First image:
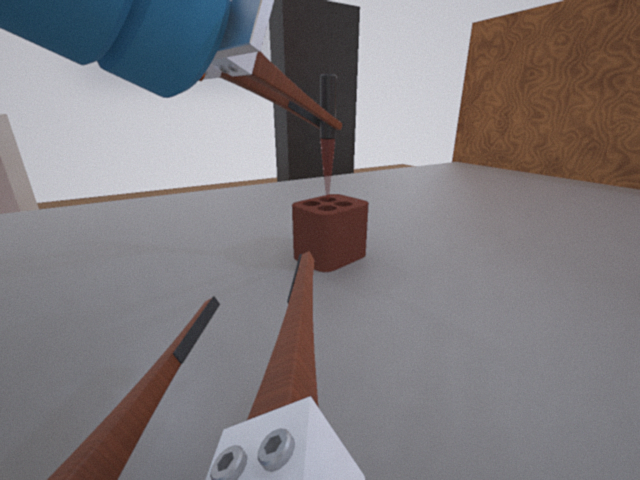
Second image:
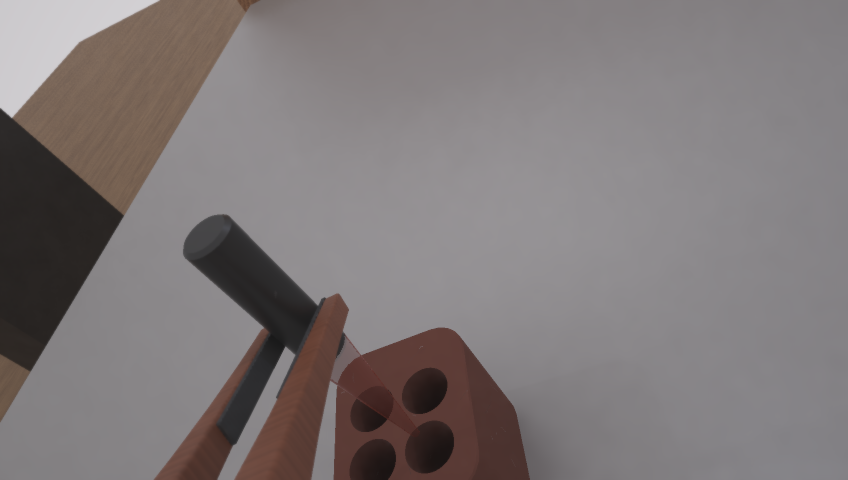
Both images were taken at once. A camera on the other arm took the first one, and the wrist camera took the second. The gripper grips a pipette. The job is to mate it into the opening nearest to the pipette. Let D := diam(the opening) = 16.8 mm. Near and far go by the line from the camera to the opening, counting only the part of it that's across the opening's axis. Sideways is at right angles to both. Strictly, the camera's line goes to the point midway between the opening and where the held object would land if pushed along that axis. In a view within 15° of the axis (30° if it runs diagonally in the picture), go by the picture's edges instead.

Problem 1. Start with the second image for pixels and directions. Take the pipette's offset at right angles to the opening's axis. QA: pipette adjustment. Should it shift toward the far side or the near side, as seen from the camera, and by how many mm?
Near side, 1.6 mm
